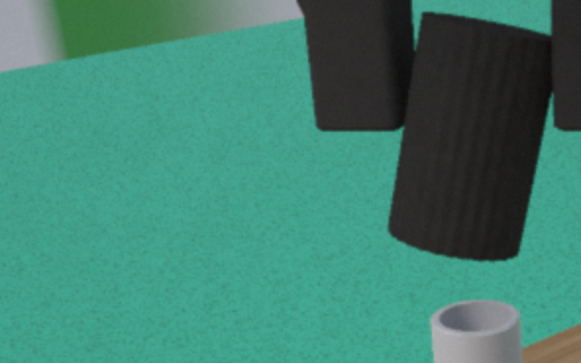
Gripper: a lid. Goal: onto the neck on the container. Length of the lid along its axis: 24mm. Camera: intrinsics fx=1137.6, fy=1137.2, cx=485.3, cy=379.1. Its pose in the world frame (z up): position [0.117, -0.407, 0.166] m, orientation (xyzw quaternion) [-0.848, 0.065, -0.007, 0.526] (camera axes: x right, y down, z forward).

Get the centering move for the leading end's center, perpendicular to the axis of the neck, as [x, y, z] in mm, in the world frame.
[1.9, -0.5, 0.0]

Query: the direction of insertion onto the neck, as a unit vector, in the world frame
[0.00, 0.00, -1.00]

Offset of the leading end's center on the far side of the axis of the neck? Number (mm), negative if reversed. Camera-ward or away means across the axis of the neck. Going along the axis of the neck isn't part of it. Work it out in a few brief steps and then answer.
Leading end at (453, 240), neck at (475, 316)
Gap along the axis ≈ 9.5 mm
Pushed straight on, it lands at (459, 316)
Its miss has a component of 1.1 px to the far side
Scale that way ≈ 3.34 px/mm
Offset = 1.1 / 3.34 = 0.3 mm
Final answer: 0.3

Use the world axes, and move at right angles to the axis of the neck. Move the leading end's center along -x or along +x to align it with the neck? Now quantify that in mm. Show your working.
Move right ≈ 1.9 mm, along [1.00, -0.08, 0.00]
Move to the far side ≈ -0.3 mm, along [0.08, 1.00, 0.00]
x: 1.9 × 1.0 + -0.3 × 0.08 = 1.9 mm
Final answer: 1.9 mm +x

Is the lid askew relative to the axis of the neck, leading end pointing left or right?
left

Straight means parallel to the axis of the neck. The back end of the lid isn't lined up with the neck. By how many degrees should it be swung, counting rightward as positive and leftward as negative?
-14°

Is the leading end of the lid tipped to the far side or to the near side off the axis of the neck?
near side

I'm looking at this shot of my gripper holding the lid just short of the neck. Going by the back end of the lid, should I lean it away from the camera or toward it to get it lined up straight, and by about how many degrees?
Toward the camera, 5°
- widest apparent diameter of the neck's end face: 90 px
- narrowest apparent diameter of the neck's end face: 35 px
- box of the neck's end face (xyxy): [430, 299, 519, 335]
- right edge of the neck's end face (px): (520, 313)
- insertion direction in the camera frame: [0.06, 0.89, 0.45]
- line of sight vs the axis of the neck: 67°
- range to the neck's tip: 13.5 cm
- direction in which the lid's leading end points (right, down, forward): [-0.18, 0.92, 0.36]
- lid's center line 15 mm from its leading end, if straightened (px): (443, 109)
